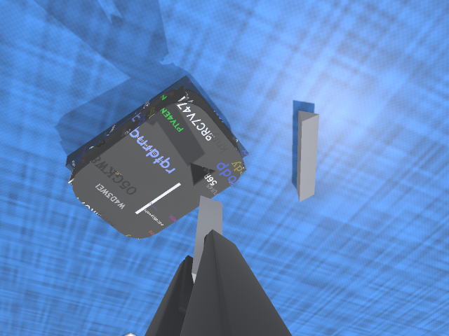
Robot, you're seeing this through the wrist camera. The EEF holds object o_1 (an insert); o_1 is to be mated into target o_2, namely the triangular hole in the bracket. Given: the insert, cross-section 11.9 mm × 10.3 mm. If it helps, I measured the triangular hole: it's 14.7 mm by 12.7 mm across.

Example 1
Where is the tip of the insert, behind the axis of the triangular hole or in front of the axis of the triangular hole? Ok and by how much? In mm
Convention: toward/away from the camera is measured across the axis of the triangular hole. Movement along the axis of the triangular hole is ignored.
4.1 mm behind

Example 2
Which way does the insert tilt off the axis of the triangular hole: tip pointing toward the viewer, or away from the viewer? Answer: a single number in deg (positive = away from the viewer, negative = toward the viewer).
10

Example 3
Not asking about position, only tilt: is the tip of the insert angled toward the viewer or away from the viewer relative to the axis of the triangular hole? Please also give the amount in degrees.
10° away
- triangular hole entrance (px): [199, 173]
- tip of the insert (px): [209, 204]
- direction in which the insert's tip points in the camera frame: [0.00, -0.41, 0.91]
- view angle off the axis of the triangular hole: 34°
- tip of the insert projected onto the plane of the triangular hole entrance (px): [204, 178]
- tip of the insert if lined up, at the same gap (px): [203, 199]
